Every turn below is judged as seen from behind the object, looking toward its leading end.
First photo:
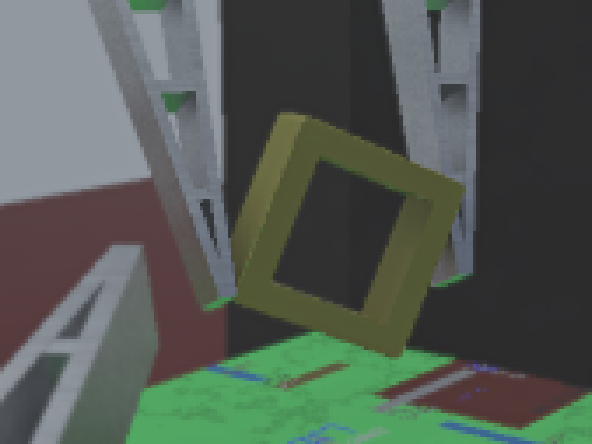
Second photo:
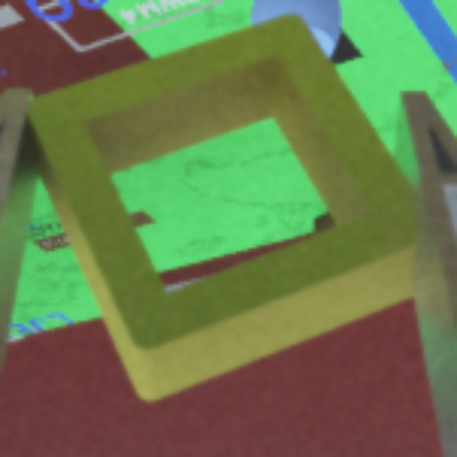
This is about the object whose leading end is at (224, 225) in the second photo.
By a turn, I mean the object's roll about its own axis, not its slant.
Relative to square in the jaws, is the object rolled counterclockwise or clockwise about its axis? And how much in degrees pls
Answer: 24° counterclockwise
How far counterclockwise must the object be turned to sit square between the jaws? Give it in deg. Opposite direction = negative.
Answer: -24
